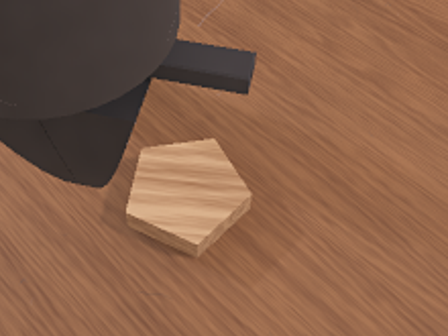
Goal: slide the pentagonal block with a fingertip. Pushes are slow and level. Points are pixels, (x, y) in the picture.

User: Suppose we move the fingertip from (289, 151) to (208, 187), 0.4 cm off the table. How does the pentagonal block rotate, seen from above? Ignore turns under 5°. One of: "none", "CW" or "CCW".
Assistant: none
